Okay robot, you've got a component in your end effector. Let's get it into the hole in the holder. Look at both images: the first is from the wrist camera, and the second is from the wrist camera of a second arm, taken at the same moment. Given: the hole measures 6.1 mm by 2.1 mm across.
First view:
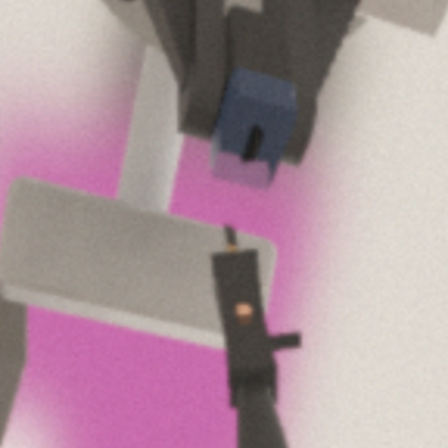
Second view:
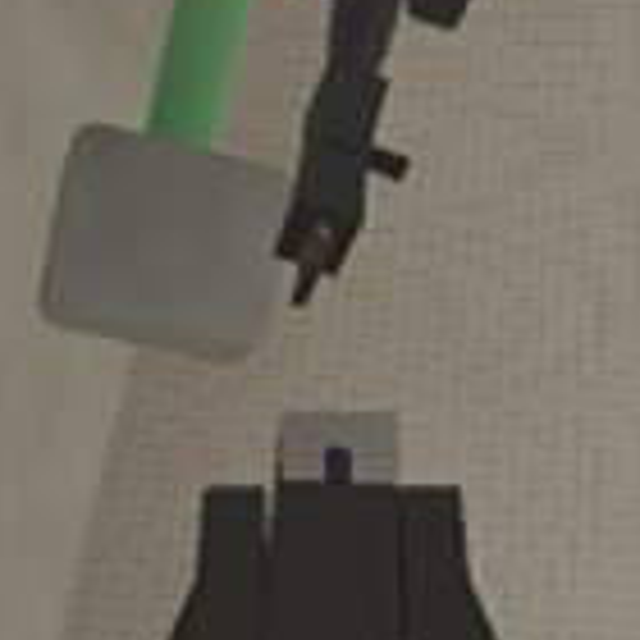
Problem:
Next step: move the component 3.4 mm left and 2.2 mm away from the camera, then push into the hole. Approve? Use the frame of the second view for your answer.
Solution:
No. That move goes the wrong way. Swing the component's tail end 6° left and 5° away from the camera, pivoting on its tip. Turn it 20° clockwise, as seen from its tail end. Shift the component 3.4 mm right and 2.2 mm away from the camera. Then push it straight in.
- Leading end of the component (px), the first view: [230, 238]
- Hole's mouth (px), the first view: [253, 145]
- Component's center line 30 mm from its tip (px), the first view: [259, 426]
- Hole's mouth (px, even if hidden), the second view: [339, 472]
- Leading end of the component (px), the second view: [307, 287]
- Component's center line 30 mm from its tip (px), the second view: [354, 59]
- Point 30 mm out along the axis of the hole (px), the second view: [351, 224]
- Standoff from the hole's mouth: 18.5 mm
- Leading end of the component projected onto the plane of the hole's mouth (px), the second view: [295, 449]
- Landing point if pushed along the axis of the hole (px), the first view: [225, 154]
